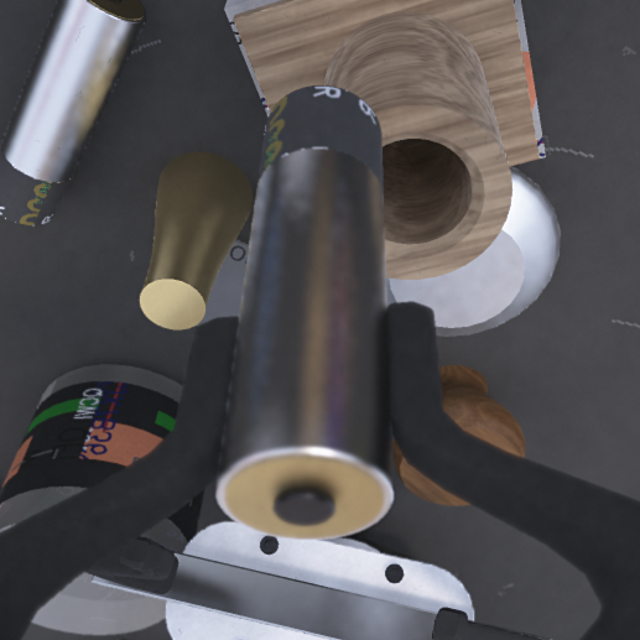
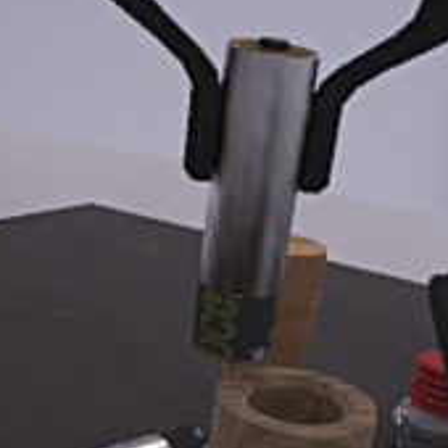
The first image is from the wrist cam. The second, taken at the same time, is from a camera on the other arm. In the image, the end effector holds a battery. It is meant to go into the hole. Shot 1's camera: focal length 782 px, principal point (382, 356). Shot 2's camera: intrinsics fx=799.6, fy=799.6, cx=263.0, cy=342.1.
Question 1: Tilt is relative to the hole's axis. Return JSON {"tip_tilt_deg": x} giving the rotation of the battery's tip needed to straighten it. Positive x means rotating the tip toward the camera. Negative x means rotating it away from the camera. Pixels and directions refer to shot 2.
{"tip_tilt_deg": 7}
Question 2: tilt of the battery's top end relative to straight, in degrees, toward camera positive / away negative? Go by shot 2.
+7°
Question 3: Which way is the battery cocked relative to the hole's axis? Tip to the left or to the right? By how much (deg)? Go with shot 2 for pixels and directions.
left, 1°
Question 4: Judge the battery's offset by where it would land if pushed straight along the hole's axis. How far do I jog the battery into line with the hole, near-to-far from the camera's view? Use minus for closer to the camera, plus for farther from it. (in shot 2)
-13 mm
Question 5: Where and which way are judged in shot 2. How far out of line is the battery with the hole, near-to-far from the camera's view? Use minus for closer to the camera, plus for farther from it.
+13 mm
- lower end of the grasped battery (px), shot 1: (323, 136)
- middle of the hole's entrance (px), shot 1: (412, 199)
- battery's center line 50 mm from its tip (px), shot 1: (310, 387)
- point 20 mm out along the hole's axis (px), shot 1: (418, 266)
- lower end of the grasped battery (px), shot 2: (231, 344)
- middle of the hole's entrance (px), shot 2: (296, 398)
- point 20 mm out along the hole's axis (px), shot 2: (310, 310)
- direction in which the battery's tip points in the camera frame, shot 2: [-0.14, 0.88, 0.46]
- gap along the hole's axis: 5 mm
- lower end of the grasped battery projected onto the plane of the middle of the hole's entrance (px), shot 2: (229, 365)
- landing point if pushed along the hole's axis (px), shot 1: (325, 121)
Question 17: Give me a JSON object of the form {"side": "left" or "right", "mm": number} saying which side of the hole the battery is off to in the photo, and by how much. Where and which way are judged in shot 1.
{"side": "left", "mm": 15}
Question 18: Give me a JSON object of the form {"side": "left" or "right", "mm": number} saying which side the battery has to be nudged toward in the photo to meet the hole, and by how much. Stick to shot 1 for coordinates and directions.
{"side": "right", "mm": 15}
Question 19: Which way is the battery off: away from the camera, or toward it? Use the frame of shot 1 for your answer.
toward
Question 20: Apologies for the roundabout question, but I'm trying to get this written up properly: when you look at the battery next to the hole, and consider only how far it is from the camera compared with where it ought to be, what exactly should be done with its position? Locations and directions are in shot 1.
Move it farther from the camera
